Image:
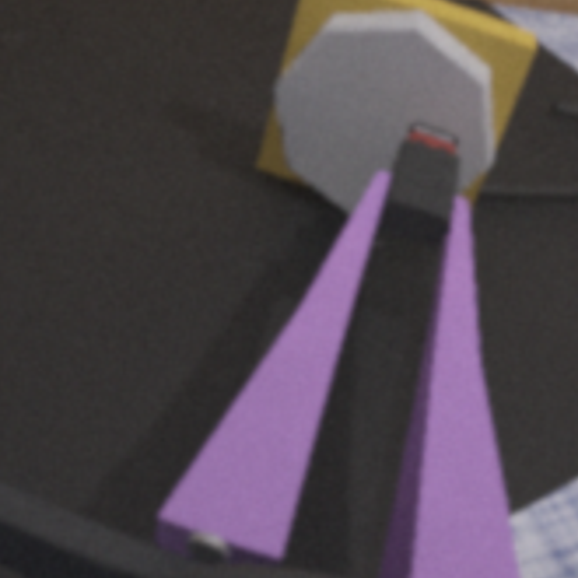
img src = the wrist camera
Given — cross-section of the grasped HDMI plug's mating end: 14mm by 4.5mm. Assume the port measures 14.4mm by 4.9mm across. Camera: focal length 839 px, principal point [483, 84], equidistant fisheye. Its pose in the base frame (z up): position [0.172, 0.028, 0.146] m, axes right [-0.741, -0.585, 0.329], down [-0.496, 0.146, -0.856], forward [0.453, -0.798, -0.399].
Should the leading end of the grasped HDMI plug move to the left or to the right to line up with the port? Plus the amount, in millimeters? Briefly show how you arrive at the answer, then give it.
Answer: Tip at [431, 143], port at [433, 135]
Gap along the axis ≈ 5.1 mm
Pushed straight in, it lands at [433, 134]
Its miss has a component of 0.2 px to the left
Scale that way ≈ 3.59 px/mm
Offset = 0.2 / 3.59 = 0.1 mm
Answer: 0.1 mm right

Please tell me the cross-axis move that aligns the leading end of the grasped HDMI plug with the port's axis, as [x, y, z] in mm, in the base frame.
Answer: [0.0, 0.0, 0.0]

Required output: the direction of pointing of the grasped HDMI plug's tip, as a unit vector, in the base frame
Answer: [0.57, -0.82, 0.00]

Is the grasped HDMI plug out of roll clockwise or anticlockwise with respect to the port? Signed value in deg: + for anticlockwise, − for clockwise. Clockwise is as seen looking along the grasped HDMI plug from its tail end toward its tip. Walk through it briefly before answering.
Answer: Across its tip, its midline runs from [407, 135] to [455, 151]
Matched to the port, that would run from [407, 135] to [455, 151]
So it's rolled about 0°
Answer: 0

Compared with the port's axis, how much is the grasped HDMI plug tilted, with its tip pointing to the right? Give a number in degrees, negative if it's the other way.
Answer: 0
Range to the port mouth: 23.4 cm
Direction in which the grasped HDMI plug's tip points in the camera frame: [0.05, -0.41, 0.91]
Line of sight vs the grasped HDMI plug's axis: 29 degrees
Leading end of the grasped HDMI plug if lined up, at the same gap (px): [431, 143]
